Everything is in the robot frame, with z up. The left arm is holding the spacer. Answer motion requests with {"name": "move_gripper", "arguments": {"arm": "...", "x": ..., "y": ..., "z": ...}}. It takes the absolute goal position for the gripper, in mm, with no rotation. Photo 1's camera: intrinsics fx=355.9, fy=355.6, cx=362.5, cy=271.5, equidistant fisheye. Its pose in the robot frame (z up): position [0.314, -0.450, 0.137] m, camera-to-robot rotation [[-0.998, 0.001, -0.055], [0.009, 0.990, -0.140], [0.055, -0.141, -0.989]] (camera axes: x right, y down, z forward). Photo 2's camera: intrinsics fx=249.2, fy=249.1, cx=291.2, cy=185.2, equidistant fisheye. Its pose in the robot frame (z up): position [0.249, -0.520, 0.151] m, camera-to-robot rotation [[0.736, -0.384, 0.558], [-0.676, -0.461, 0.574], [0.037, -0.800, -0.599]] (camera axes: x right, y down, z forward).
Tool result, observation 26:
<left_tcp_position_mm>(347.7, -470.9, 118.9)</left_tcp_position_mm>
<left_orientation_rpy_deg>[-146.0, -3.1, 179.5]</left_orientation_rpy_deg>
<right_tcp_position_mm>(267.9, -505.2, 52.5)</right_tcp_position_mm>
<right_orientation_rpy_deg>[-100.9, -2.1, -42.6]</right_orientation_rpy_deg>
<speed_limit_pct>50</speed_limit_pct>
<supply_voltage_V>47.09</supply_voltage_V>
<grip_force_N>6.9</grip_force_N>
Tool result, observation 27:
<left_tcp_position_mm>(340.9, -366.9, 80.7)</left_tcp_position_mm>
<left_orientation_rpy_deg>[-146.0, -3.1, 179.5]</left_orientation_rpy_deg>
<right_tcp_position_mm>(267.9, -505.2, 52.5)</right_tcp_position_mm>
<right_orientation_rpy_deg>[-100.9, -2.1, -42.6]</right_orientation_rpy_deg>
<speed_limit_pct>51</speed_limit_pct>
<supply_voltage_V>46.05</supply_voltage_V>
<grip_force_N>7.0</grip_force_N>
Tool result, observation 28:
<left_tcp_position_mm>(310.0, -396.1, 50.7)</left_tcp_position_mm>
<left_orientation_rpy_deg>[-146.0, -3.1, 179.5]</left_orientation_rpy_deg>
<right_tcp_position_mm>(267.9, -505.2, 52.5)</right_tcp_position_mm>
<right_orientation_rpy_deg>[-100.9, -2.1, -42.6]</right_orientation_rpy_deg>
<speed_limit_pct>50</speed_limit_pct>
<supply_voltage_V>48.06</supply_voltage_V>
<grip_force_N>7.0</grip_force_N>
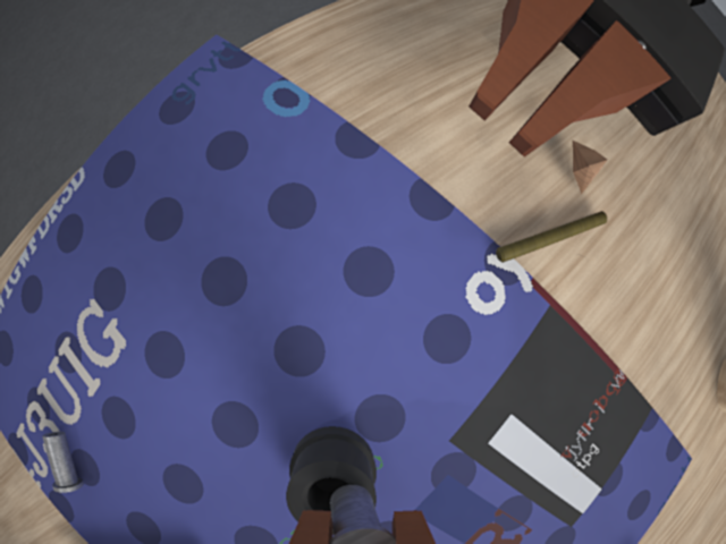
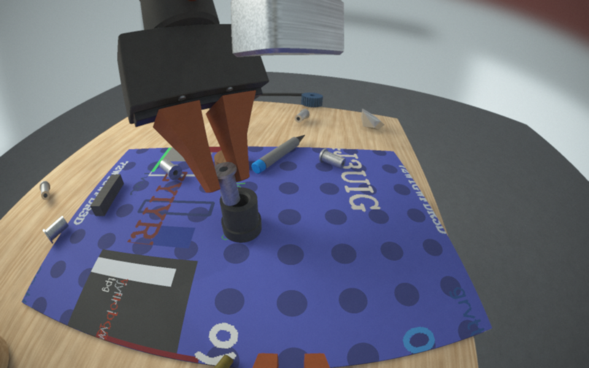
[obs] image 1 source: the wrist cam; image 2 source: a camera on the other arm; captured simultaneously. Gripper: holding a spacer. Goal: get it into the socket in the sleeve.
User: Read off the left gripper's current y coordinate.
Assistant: -396.1
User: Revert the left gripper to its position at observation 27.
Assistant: {"name": "move_gripper", "arguments": {"arm": "left", "x": 340.9, "y": -366.9, "z": 80.7}}
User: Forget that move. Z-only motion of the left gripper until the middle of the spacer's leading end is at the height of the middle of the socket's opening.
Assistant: {"name": "move_gripper", "arguments": {"arm": "left", "x": 310.0, "y": -396.1, "z": 47.7}}
